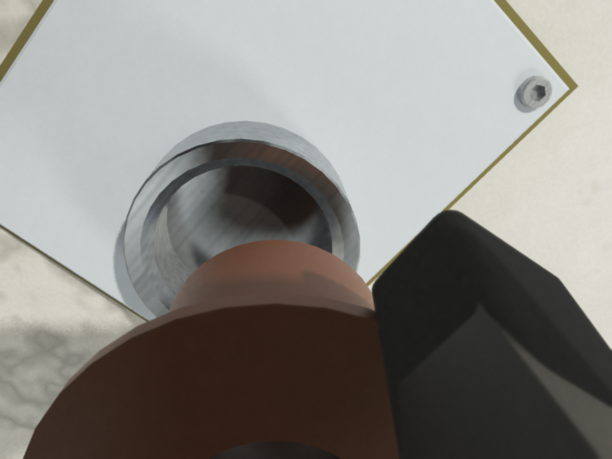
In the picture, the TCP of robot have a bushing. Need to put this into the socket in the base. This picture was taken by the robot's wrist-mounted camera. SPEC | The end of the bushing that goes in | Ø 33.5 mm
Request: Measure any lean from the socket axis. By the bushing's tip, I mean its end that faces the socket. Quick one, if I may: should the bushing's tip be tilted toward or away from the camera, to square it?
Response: Toward
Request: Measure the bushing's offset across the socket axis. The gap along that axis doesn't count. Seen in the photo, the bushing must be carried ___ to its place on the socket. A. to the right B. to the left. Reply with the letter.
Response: B
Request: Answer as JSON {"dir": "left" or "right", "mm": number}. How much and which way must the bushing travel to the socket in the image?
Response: {"dir": "left", "mm": 6}
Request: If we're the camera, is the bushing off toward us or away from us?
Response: away from us
